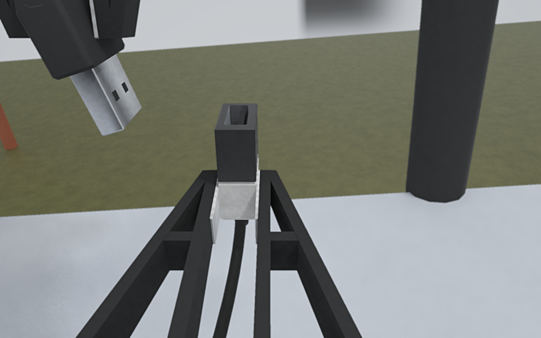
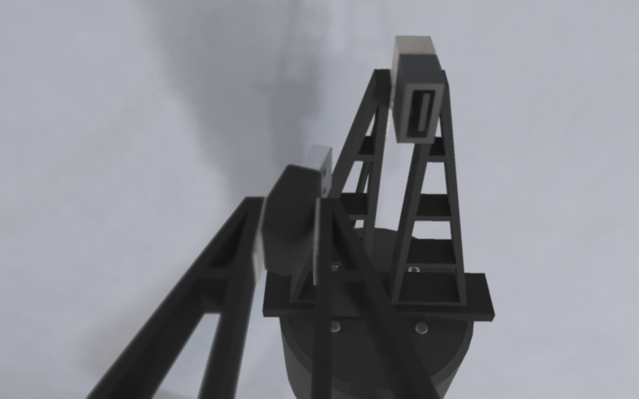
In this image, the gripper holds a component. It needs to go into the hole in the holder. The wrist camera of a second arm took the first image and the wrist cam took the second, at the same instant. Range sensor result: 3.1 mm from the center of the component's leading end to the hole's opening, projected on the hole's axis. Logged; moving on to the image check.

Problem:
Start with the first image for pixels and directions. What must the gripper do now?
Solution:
Tilt the component's tail end 16.8 deg right and 4.4 deg to the near side, pivoting on its tip. Shift the component 24 mm right and 7 mm to the far side. Then slide it straight in.
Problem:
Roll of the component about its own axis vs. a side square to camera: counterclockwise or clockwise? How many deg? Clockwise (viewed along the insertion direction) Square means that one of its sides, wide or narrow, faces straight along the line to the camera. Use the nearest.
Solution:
Clockwise, 25.9 deg
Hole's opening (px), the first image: (237, 114)
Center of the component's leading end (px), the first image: (123, 121)
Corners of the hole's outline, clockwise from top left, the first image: (229, 105), (249, 105), (246, 124), (223, 124)
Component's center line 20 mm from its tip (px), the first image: (71, 19)
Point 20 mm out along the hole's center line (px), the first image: (233, 21)
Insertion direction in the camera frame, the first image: [0.00, 0.88, 0.47]
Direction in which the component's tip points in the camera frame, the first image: [0.30, 0.85, 0.44]
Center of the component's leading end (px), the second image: (323, 165)
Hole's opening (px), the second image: (420, 114)
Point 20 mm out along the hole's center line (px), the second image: (434, 171)
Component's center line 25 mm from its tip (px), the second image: (283, 239)
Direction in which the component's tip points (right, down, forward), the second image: [0.32, -0.63, 0.71]
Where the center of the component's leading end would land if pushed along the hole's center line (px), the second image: (323, 157)
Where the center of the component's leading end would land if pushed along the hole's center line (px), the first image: (126, 136)
